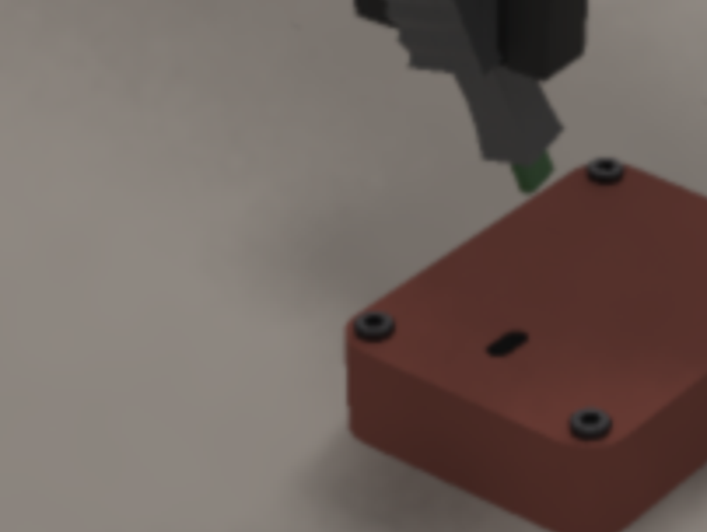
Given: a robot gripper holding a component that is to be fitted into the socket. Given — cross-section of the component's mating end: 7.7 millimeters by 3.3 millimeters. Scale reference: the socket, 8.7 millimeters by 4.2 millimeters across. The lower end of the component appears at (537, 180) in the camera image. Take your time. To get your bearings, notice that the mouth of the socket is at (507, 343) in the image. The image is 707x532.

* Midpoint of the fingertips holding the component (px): (469, 33)
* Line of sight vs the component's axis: 57°
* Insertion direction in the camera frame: [-0.08, 0.82, 0.57]
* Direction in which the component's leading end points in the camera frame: [0.22, 0.75, 0.62]
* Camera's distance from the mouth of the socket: 52.5 cm
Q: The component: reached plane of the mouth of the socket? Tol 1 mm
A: No
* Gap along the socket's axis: 27.7 mm
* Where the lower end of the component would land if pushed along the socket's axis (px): (538, 324)
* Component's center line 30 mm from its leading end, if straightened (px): (537, 13)
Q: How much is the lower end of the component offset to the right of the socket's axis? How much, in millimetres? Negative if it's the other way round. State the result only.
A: 4.9
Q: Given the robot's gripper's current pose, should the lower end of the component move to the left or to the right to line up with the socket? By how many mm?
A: Left, 4.9 mm
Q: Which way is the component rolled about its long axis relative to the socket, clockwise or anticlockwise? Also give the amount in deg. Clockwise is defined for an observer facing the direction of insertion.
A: Unclear from this view: somewhere between 8° clockwise and 22° anticlockwise. A closer look or another angle would help.
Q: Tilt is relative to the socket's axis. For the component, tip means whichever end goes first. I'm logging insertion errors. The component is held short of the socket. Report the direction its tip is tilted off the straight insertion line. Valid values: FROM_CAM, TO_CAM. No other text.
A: FROM_CAM
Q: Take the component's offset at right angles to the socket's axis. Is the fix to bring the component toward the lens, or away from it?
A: Toward the lens, 5.6 mm.
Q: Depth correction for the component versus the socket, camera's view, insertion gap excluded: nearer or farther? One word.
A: nearer
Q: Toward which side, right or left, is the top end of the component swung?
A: left
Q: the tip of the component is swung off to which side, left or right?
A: right
